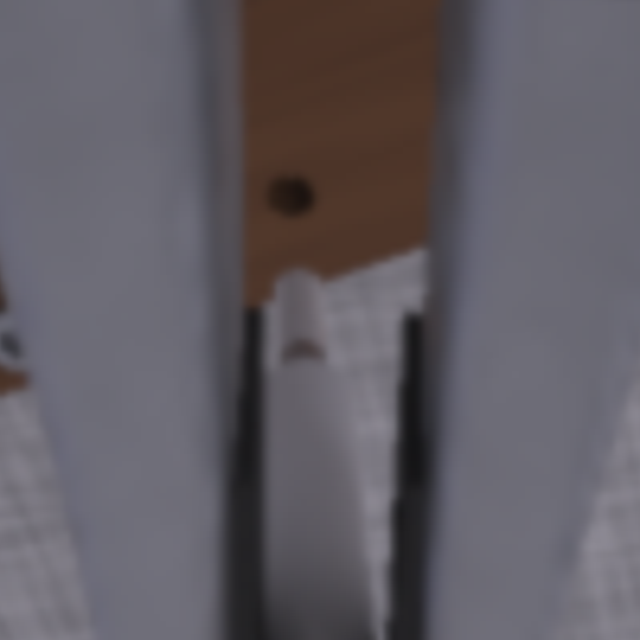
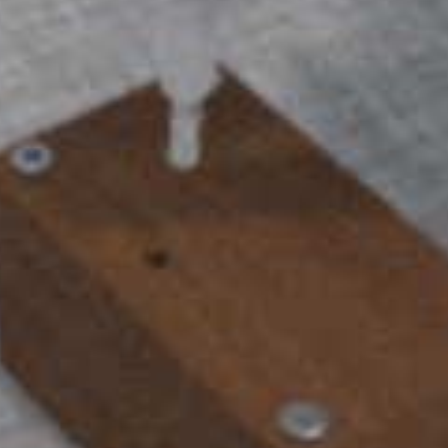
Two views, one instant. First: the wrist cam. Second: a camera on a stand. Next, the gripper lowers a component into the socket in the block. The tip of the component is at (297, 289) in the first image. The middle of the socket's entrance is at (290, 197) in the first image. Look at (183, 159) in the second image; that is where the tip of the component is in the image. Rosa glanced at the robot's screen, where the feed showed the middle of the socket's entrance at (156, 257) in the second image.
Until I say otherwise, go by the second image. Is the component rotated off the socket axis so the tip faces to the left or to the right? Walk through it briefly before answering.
Tip at (183, 159)
20 mm back along its center line: (187, 43)
If it were straight, that would be at (179, 38)
The difference has a component of 7.9 px to the right
At about 7.95 px/mm, that's 7.9 / 7.95 = 1.0 mm
Its back end leans asin(1.0 / 20) = 3° that way, so its tip points to the left
Answer: left
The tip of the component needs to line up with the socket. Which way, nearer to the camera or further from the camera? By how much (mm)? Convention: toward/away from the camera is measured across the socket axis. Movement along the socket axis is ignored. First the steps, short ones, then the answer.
The second image: tip at (183, 159), socket at (156, 257)
The first image: tip at (297, 289), socket at (290, 197)
Let g be the gap along the axis, d the offset away from the second image's camera, and s the offset to the right in the second image
s ≈ 4.1 mm
In the second image it looks 12.8 mm out along the axis: 0.74 g + 0.68 d - 0.01 s = 12.8
In the first image it looks 0.9 mm across the axis (right is positive): -0.99 d + 0.11 s = 0.9
Solving: g = 17.8 mm, d = -0.5 mm
Answer: further, 0.5 mm
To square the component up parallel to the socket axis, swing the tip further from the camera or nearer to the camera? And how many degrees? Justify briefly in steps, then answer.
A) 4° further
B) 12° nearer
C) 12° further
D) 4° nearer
If it were straight, the component would be seen about 50° from end-on
It's seen about 46° from end-on
Its back end leans 50 - 46 = 4° nearer to the camera, so its tip points further from the camera
Answer: D
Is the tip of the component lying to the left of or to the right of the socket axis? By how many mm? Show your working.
Tip at (183, 159), socket at (156, 257)
Gap along the axis ≈ 17.8 mm
Pushed straight in, it lands at (187, 258)
Its miss has a component of 30.4 px to the right
Scale that way ≈ 7.41 px/mm
Offset = 30.4 / 7.41 = 4.1 mm
Answer: right, 4.1 mm
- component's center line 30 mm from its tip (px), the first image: (315, 560)
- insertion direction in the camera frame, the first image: [0.00, -0.76, 0.65]
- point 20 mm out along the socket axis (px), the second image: (151, 144)
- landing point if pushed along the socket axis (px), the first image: (304, 153)
